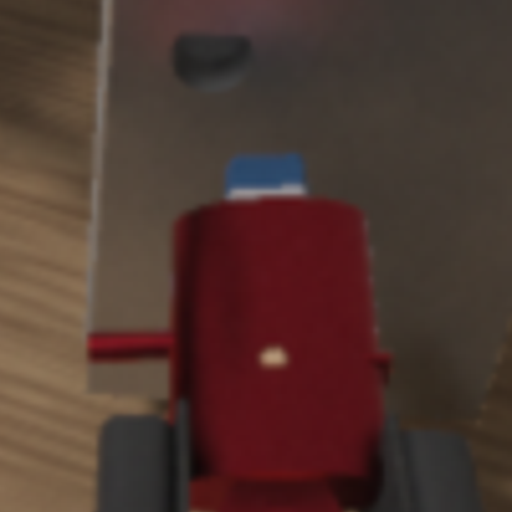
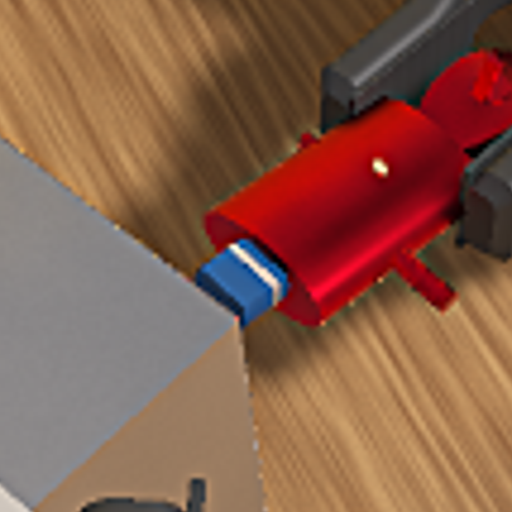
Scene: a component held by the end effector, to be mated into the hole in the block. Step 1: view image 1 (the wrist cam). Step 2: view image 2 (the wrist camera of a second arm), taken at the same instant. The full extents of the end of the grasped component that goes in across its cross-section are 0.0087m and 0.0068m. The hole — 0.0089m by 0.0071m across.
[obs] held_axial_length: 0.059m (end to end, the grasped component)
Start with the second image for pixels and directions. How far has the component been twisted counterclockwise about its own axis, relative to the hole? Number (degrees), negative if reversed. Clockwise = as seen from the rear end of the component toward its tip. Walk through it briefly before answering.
Across its tip, its midline runs from (194,277) to (243,322)
Matched to the hole, that would run from (193,281) to (244,318)
So it's rolled about 9° counterclockwise
Answer: +9

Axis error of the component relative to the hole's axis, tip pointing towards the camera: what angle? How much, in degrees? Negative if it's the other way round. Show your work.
Tip at (218,299)
50 mm back along its center line: (481,112)
If it were straight, that would be at (495,49)
The difference has a component of 42.8 px farther from the camera
At about 4.07 px/mm, that's 42.8 / 4.07 = 10.5 mm
Its rear end leans asin(10.5 / 50) = 12° that way, so its tip points closer to the camera
Answer: +12

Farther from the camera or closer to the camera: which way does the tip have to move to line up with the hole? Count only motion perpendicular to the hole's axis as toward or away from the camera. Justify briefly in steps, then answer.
The second image: tip at (218,299), hole at (180,363)
The first image: tip at (266,171), hole at (211,56)
Let g be the gap along the axis, d the offset away from the second image's camera, and s the offset downward in the second image
s ≈ -2.4 mm
In the second image it looks 8.2 mm out along the axis: 0.95 g - 0.31 d = 8.2
In the first image it looks 12.2 mm out along the axis: 0.47 g + 0.83 d + 0.3 s = 12.2
Solving: g = 11.6 mm, d = 9.0 mm
Answer: closer

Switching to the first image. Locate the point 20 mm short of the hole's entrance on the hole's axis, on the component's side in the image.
(214,155)

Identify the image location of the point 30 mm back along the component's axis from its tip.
(275,408)

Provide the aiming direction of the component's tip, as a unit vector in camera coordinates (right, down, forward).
[0.04, -0.81, 0.58]

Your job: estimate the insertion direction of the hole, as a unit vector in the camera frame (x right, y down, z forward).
[0.05, -0.66, 0.75]

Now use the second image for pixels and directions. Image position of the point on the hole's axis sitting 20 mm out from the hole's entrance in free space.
(304,250)

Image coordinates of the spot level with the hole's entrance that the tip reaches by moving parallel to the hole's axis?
(148,363)

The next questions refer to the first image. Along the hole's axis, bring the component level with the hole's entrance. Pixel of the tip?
(261,114)
